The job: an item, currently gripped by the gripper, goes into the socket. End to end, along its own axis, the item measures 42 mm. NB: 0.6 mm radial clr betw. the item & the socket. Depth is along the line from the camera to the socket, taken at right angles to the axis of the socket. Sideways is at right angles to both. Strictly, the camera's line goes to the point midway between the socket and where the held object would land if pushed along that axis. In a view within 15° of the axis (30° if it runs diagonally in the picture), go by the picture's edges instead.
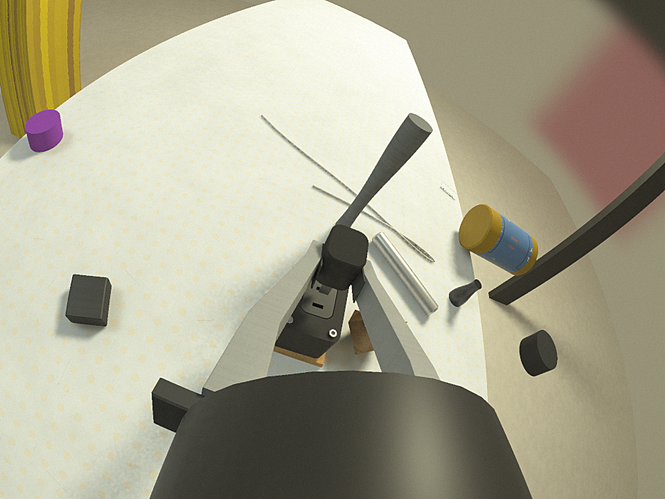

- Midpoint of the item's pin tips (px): (325, 284)
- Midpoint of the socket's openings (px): (319, 297)
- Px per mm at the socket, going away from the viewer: 1.3
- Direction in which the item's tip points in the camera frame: [-0.32, 0.62, 0.72]
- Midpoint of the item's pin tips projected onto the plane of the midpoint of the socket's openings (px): (320, 292)
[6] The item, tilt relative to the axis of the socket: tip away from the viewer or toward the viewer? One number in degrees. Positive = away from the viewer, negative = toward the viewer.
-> -2
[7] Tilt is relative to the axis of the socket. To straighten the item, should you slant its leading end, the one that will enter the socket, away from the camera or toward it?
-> away
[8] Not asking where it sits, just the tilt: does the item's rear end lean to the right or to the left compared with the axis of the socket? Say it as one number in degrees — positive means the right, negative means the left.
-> -1
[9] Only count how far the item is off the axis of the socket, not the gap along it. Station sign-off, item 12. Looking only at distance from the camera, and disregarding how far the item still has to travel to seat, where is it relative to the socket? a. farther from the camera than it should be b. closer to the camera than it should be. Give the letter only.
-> a
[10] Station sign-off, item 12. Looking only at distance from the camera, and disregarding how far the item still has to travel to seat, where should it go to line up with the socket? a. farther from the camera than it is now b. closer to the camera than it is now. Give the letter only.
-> b
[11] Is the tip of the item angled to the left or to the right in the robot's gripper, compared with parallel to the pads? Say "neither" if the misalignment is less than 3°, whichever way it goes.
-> neither
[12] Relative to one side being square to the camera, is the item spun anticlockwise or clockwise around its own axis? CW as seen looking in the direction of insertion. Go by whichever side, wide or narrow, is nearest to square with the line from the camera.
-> Anticlockwise
